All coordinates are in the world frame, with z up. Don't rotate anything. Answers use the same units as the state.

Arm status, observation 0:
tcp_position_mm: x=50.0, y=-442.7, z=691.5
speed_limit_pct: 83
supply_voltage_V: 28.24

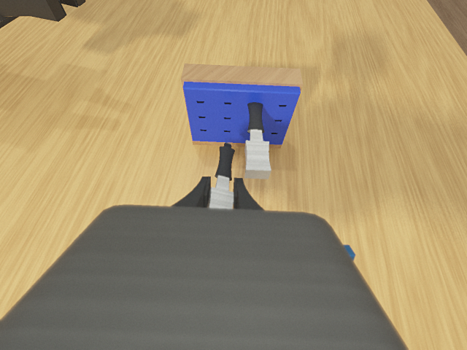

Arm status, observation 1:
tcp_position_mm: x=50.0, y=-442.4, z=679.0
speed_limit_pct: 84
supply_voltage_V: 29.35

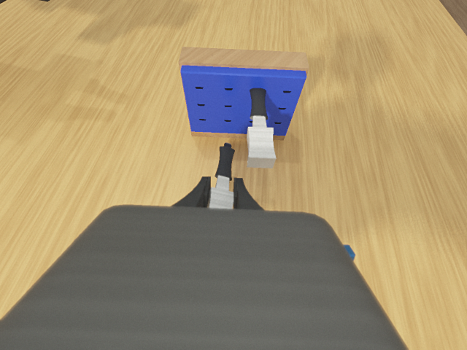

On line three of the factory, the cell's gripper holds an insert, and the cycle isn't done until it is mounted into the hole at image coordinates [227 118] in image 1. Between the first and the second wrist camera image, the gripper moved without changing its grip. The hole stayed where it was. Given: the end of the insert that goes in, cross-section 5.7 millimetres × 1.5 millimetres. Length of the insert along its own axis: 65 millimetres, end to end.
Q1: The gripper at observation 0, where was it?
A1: x=50.0, y=-442.7, z=691.5
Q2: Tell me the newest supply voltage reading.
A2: 29.35 V
